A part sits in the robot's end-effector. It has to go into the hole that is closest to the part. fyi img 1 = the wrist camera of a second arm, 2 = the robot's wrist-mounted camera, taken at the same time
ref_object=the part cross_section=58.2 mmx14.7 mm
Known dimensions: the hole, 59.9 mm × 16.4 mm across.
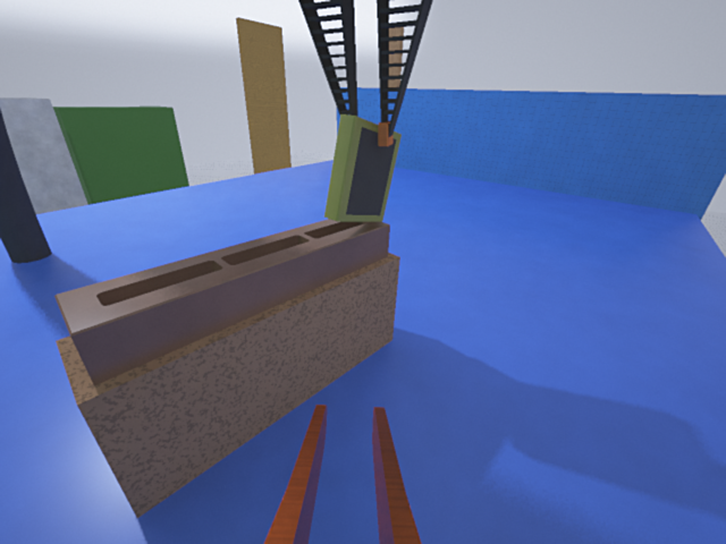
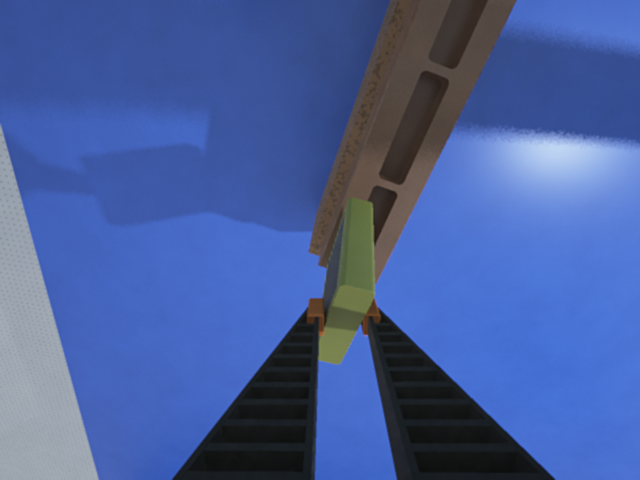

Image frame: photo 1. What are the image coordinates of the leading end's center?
[355, 219]

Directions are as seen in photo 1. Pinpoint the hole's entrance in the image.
[339, 226]

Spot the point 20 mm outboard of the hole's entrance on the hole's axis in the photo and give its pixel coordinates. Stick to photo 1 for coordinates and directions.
[339, 202]

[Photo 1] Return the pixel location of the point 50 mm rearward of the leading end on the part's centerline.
[368, 152]

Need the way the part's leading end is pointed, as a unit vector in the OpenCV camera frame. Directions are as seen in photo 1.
[-0.20, 0.94, 0.29]

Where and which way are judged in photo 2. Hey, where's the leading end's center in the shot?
[347, 238]

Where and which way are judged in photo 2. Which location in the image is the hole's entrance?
[368, 231]

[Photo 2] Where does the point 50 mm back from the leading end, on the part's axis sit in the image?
[342, 298]

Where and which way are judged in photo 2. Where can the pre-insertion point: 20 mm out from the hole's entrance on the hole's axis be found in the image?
[371, 244]

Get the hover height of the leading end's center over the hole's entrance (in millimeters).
8 mm

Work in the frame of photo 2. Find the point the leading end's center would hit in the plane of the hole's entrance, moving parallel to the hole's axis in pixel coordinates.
[347, 233]

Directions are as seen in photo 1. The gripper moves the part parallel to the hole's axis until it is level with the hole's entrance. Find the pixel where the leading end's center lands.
[355, 229]

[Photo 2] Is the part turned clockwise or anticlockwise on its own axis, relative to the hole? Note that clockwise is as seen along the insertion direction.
Anticlockwise

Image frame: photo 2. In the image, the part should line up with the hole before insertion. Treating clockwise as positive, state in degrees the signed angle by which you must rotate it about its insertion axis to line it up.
+5°

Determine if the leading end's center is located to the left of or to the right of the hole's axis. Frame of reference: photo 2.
Left

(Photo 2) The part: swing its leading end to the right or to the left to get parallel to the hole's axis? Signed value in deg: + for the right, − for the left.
-7

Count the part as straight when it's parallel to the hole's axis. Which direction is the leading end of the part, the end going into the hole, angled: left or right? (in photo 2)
right

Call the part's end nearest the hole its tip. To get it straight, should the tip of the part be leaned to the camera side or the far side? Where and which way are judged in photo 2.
Lean it 13° to the far side.

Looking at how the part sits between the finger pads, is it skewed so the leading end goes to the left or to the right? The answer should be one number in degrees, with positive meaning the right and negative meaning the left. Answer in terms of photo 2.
7

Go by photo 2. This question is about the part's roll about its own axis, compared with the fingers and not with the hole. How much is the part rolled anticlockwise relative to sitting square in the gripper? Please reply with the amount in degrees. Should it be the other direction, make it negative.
-14

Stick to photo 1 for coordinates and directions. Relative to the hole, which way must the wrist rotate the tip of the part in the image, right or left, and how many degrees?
Right, 10 degrees
